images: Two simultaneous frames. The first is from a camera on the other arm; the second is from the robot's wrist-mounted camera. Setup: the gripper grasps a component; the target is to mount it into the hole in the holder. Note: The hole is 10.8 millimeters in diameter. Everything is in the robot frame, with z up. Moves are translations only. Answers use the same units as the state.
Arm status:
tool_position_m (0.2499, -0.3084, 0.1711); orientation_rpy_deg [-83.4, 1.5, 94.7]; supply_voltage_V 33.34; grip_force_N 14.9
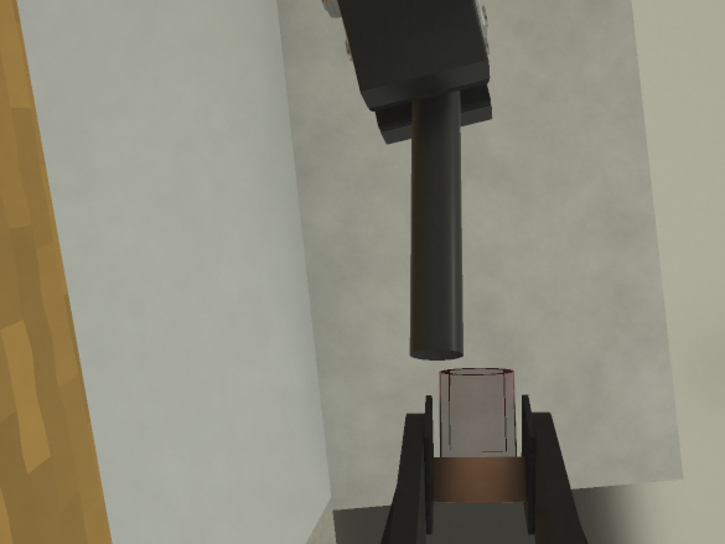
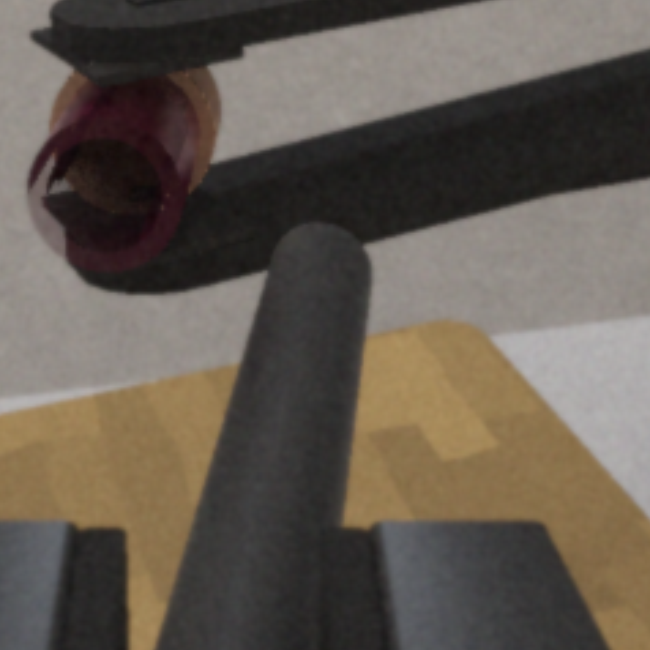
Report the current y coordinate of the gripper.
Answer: -0.3084 m
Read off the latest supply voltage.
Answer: 33.34 V
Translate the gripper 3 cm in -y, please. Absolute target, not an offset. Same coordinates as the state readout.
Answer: (0.2499, -0.3384, 0.1711)
